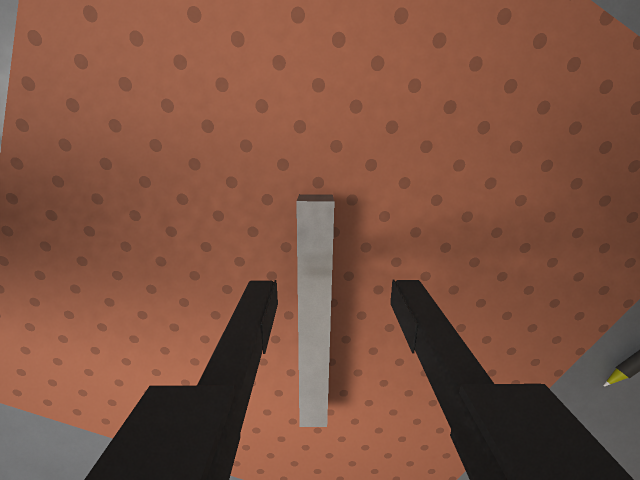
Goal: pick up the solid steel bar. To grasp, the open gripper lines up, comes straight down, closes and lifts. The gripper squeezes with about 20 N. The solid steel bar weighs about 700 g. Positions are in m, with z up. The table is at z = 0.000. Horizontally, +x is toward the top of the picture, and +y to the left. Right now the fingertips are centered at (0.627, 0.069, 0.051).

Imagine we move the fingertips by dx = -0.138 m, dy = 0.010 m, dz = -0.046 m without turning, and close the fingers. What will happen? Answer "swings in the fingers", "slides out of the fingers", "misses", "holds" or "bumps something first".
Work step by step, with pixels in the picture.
Open fingertips: (281, 407) and (352, 406)
Their height above the table: 0.005 m
Way in: clear.
The fingers overlap it by 0.018 m from their tips.
Width at the pads: 0.021 m
Once gripped, the pads press on it head-on.
Weight: about 700 g
Center of mass: (314, 321), 0.089 m horizontally from the middle of where it's gripped
That's more twist than the pads can resist.
Answer: swings in the fingers

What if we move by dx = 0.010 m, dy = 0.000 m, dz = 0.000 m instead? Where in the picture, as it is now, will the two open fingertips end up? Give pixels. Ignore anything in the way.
(276, 275) and (393, 275)

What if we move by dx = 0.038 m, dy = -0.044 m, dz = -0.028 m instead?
(355, 209) and (459, 209)

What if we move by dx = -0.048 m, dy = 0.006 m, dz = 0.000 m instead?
(270, 363) and (373, 363)

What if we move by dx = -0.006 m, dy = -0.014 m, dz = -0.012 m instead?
(304, 291) and (408, 291)

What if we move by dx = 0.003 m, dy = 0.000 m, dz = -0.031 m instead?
(284, 262) and (379, 262)

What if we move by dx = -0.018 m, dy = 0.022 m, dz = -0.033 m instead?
(252, 290) and (344, 290)
